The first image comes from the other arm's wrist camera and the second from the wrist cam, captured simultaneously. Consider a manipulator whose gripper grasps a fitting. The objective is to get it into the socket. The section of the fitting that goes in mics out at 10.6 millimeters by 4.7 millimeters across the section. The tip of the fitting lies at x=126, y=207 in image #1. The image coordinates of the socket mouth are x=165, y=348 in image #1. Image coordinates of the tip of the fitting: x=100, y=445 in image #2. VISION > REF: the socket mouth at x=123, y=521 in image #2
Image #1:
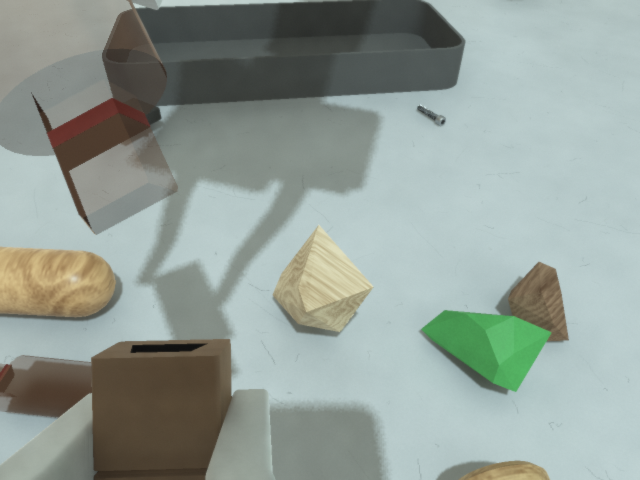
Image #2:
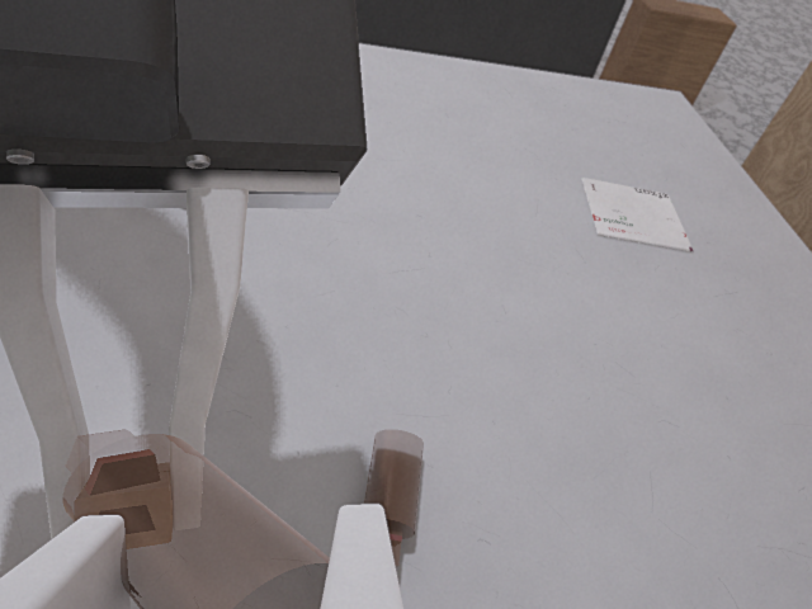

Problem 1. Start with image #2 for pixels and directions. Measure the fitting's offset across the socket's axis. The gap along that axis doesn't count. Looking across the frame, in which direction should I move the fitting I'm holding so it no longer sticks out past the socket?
To the right.
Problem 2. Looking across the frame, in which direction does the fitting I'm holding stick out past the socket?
To the left.
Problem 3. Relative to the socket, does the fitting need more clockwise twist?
No.
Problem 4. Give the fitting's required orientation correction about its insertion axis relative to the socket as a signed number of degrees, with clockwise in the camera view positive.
-5°
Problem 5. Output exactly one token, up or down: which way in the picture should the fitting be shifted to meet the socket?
down
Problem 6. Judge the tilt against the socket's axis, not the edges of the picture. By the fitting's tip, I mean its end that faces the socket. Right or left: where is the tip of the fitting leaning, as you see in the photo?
left
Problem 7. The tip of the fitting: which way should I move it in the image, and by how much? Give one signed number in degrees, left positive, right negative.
-27°
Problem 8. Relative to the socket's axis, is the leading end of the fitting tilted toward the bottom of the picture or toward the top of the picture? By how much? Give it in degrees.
15° up
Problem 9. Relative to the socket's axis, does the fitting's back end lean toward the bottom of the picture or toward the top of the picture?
down
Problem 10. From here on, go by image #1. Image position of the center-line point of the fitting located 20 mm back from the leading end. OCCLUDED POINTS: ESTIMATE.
x=66, y=64
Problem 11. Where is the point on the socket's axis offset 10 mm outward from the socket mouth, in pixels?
x=164, y=277
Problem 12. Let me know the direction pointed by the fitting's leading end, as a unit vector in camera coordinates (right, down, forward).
[0.46, 0.85, -0.27]
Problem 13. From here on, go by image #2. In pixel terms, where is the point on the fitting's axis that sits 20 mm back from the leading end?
x=154, y=500
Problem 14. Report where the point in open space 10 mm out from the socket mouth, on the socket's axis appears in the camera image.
x=118, y=537
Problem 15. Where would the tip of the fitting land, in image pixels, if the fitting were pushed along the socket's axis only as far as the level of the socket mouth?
x=112, y=428
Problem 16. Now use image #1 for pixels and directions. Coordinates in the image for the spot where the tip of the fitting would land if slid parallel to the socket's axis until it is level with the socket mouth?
x=130, y=385
